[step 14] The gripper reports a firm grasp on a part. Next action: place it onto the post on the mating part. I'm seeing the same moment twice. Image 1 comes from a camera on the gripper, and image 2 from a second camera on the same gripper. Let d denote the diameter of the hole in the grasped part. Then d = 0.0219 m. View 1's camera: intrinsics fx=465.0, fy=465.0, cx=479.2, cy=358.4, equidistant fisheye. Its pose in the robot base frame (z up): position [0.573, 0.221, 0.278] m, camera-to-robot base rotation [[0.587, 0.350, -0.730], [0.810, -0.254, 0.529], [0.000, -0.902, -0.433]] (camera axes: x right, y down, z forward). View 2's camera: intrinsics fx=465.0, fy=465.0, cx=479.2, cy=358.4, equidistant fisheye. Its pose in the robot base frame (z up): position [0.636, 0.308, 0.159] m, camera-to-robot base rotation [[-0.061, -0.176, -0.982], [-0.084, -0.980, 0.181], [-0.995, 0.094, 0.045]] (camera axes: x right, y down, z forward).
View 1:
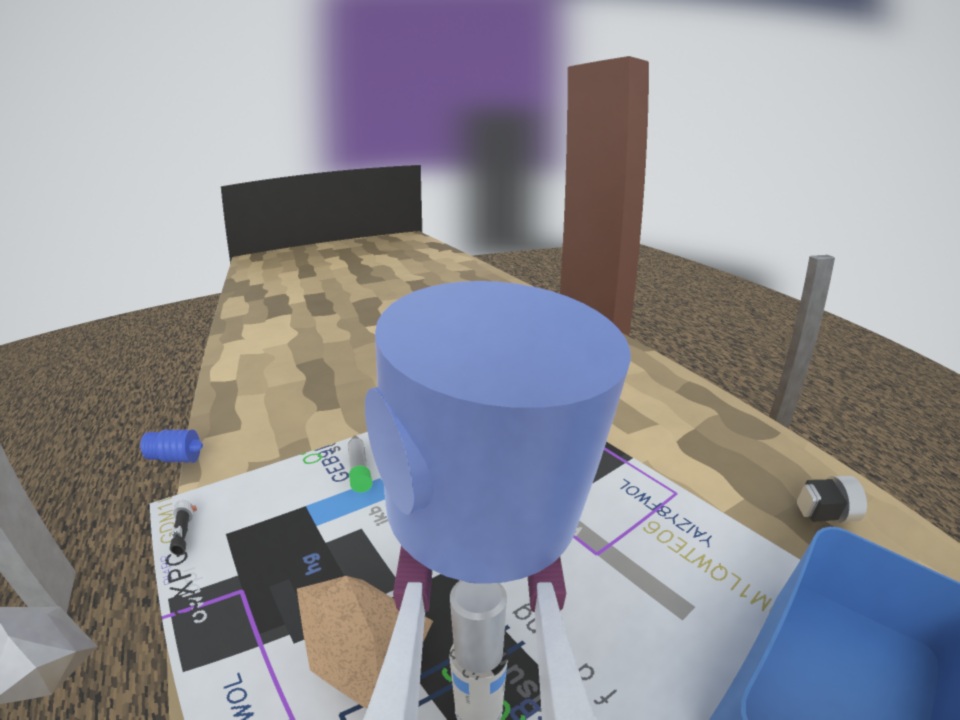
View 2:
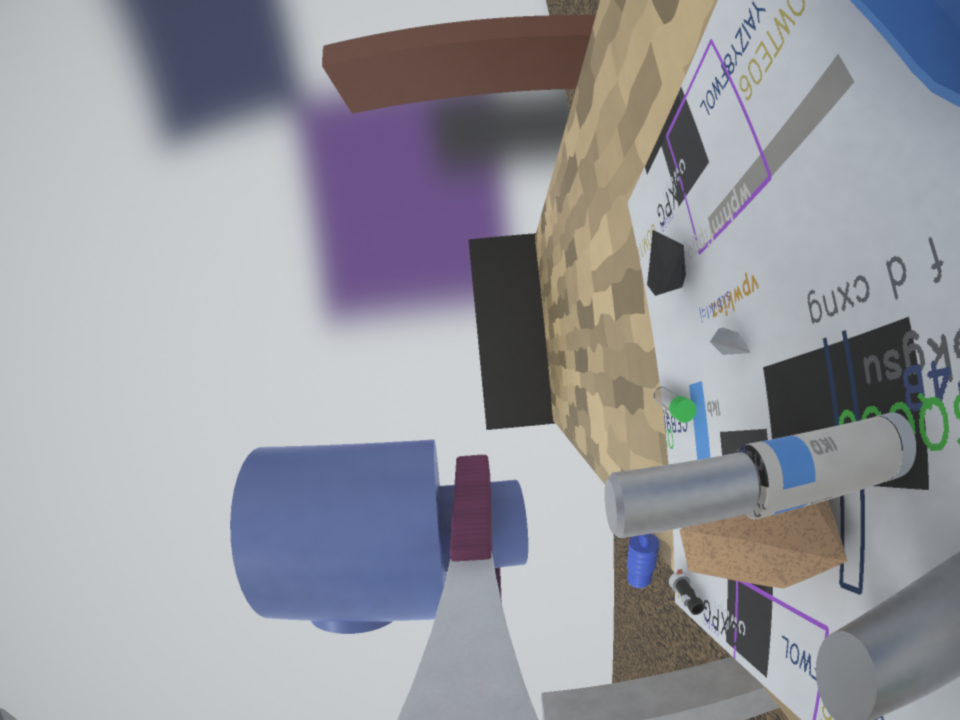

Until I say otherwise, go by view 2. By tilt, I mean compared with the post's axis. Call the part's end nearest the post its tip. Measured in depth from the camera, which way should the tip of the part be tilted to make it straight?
Toward the camera

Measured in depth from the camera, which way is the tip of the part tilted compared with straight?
Away from the camera

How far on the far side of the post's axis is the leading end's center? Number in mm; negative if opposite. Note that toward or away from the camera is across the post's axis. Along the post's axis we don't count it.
-1.1

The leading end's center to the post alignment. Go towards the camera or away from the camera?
away

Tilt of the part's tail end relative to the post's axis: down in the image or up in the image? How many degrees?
1 degree down

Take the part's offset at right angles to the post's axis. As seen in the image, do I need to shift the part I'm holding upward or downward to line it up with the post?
upward
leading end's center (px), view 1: (476, 549)
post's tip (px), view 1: (478, 594)
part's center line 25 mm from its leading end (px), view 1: (483, 501)
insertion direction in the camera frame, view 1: [0.00, 0.90, 0.43]
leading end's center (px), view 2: (520, 522)
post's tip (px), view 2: (610, 506)
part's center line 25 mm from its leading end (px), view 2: (441, 528)
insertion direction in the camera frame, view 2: [0.99, -0.09, -0.04]
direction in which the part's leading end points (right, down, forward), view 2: [0.99, -0.06, 0.08]
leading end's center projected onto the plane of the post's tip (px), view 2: (611, 511)
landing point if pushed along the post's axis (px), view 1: (476, 598)

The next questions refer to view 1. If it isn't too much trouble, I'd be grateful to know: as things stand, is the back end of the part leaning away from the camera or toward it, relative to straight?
Toward

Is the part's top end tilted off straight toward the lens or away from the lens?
Toward the lens, 6 degrees.
